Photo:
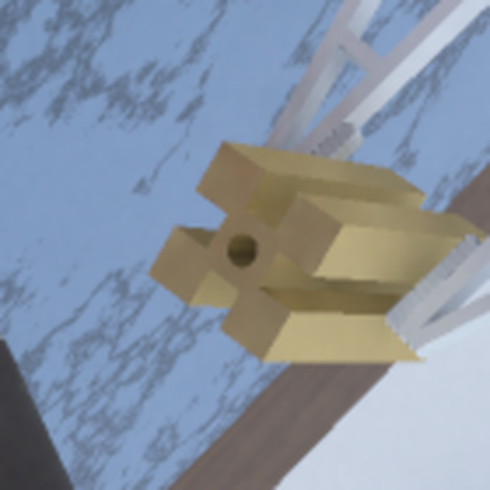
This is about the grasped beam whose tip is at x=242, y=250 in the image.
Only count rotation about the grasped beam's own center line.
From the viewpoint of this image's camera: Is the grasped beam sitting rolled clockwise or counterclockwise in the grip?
counterclockwise

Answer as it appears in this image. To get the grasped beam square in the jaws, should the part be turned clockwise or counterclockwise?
clockwise
